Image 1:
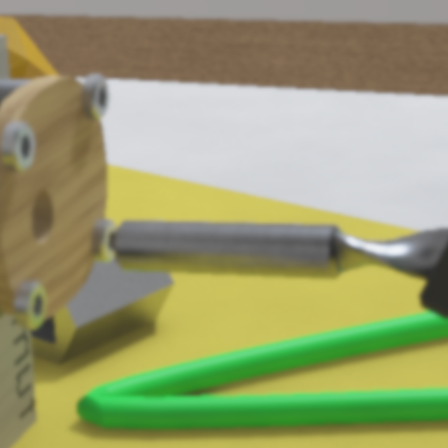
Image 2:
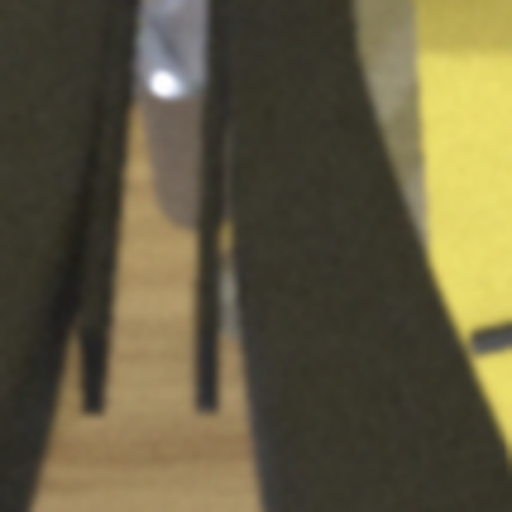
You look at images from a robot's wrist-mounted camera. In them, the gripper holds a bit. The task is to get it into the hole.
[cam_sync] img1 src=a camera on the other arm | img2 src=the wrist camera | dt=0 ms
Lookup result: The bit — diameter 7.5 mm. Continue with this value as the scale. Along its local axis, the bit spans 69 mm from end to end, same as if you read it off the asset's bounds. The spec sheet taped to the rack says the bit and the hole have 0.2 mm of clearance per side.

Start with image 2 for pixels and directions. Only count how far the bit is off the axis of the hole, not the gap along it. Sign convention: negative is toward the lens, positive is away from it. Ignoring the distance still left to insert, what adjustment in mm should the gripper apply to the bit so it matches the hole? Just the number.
-5.1

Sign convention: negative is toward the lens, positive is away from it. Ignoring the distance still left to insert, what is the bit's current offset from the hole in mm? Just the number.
5.1
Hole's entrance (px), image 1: (42,216)
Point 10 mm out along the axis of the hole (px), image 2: (248,249)
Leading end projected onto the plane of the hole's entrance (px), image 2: (204,231)

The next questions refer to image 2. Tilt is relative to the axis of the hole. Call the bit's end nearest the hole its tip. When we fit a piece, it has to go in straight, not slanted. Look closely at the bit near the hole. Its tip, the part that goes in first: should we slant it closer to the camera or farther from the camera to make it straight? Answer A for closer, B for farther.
A

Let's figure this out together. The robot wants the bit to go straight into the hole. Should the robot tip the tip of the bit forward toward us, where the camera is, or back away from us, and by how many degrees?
Forward toward us, 3 degrees.
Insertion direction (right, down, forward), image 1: [-0.85, -0.04, 0.52]
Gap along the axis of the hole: 0.0102 m
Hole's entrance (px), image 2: (250,291)
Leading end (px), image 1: (120,245)

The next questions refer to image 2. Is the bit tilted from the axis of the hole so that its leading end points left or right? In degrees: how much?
0°
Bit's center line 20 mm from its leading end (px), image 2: (191,96)
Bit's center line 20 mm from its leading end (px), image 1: (258,249)
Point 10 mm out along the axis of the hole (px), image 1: (107,221)
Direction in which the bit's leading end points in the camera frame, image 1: [-0.85, 0.01, 0.53]
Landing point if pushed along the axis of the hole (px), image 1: (55,239)
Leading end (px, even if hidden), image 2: (200,186)
